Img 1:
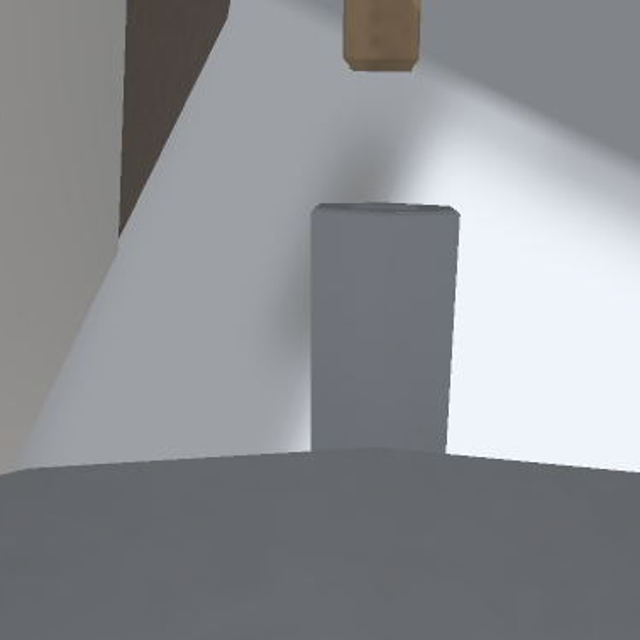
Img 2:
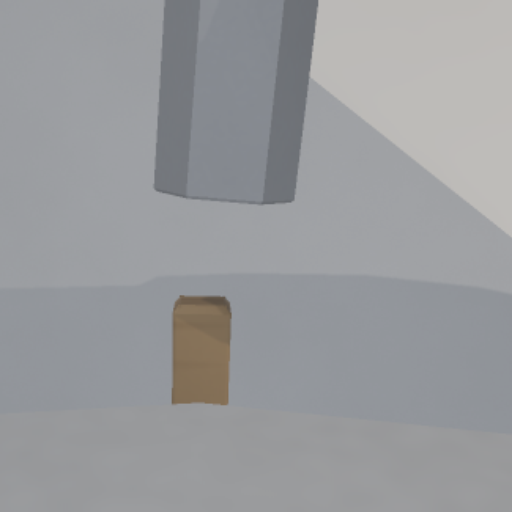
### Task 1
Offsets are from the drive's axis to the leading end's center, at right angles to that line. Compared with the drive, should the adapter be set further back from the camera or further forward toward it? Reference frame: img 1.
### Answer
Further back
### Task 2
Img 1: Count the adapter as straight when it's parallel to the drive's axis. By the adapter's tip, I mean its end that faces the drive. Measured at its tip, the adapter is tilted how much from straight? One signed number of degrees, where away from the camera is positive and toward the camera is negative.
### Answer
+3°
